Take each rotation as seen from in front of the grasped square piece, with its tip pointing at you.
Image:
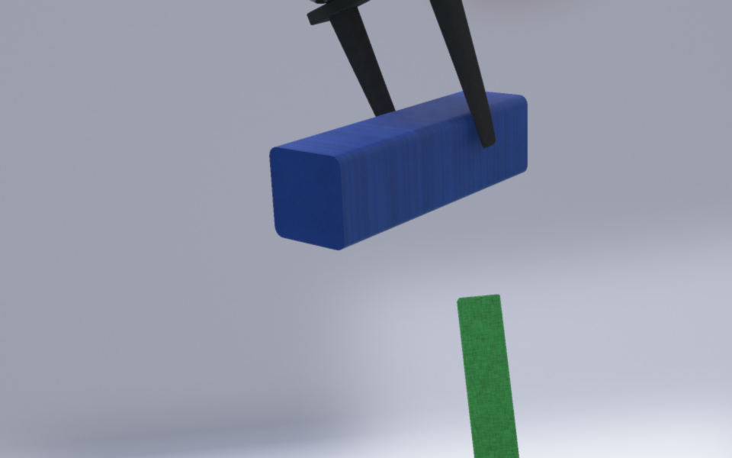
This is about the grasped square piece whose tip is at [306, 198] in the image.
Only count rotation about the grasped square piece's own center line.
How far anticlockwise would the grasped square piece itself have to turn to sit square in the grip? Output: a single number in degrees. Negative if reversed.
22
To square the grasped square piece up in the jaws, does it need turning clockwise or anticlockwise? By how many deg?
22° anticlockwise
